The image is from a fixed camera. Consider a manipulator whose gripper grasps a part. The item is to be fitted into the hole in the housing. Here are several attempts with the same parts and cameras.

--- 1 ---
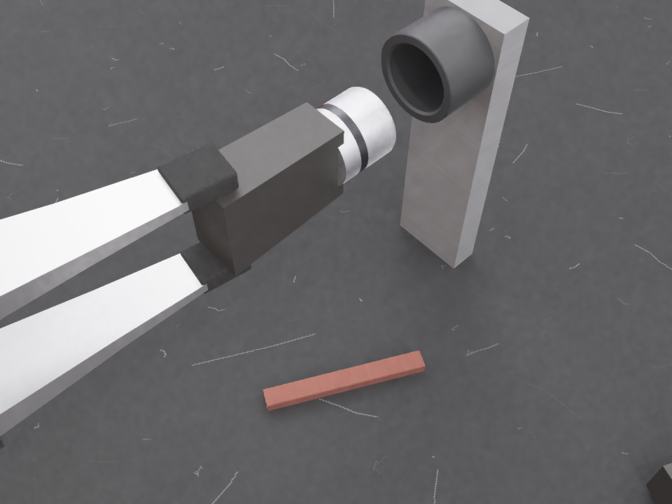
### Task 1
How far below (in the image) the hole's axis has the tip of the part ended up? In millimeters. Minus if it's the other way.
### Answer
3.7
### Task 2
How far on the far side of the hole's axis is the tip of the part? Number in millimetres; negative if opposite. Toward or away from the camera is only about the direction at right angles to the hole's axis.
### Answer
-1.5
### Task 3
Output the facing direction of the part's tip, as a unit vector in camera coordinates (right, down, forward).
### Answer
[0.74, -0.54, 0.40]

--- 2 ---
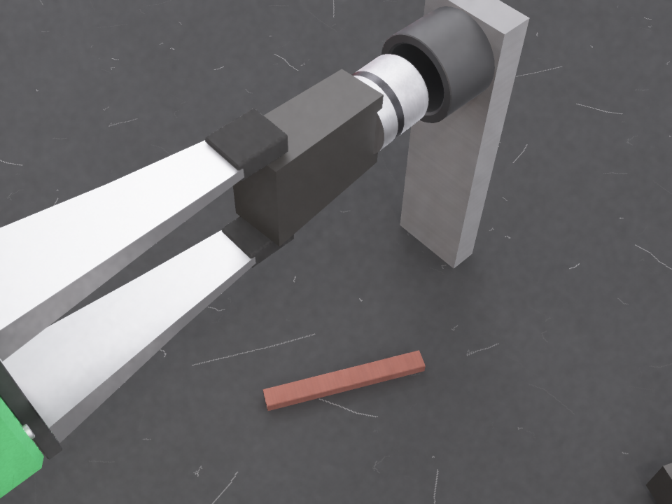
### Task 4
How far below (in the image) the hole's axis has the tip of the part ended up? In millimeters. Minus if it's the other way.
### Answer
-0.5
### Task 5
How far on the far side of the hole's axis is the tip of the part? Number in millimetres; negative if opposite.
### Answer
-7.7
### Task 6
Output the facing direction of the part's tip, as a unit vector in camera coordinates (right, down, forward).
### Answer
[0.68, -0.57, 0.46]
